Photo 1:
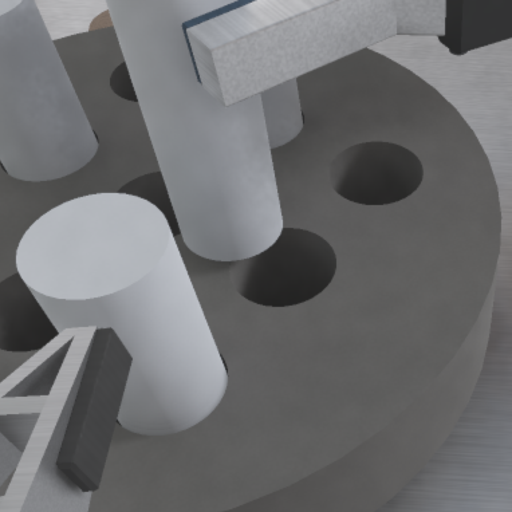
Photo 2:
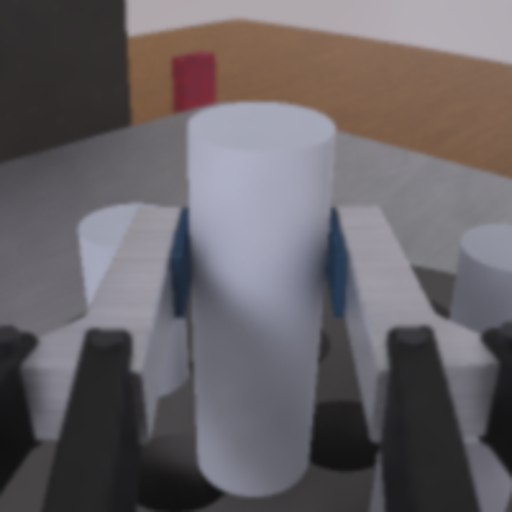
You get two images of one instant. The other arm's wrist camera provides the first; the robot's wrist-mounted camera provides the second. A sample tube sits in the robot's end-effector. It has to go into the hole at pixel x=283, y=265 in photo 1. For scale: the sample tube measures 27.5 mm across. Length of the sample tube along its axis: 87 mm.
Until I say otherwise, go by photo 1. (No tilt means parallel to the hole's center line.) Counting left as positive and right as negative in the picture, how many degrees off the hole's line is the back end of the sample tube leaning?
-1.8°

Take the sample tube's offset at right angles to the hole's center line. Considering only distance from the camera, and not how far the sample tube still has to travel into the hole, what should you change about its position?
Move it closer to the camera

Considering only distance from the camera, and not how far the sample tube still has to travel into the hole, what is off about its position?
It is too far from the camera

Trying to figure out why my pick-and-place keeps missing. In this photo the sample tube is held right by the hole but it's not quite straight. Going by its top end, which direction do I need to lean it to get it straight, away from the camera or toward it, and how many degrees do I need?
Toward the camera, 2.1°

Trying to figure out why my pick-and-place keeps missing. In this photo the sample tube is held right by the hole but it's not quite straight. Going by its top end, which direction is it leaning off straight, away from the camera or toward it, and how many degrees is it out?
Away from the camera, 2.1°

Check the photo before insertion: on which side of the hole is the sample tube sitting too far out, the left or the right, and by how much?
The left, 11 mm

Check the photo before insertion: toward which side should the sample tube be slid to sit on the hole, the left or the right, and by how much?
The right, 11 mm
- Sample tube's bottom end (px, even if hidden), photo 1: (233, 228)
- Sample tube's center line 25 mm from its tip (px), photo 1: (215, 154)
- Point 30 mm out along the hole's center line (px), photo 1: (263, 180)
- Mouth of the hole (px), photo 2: (176, 471)
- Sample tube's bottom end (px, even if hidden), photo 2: (253, 458)
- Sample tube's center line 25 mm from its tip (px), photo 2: (255, 383)
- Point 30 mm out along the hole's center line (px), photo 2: (167, 378)
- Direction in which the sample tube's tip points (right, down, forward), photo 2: [-0.02, 0.91, 0.41]
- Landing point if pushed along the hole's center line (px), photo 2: (253, 462)
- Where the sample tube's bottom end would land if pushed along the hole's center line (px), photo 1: (234, 233)

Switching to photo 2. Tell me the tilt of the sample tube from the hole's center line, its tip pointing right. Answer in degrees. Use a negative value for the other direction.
-1.0

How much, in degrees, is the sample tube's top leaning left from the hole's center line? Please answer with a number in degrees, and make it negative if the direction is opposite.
-1.0
